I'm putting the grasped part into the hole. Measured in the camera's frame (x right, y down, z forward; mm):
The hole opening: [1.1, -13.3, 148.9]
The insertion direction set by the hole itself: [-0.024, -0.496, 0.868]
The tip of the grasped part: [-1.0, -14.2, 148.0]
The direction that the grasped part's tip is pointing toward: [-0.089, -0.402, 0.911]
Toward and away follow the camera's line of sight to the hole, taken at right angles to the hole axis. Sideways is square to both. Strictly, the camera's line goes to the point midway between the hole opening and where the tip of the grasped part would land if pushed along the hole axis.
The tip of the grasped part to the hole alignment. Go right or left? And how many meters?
0.002 m right
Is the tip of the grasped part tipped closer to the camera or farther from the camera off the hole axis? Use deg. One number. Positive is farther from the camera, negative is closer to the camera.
6
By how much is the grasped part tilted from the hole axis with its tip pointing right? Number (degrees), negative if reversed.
-4
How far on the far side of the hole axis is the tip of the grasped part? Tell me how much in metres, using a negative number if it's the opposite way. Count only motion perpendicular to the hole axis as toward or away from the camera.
-0.001
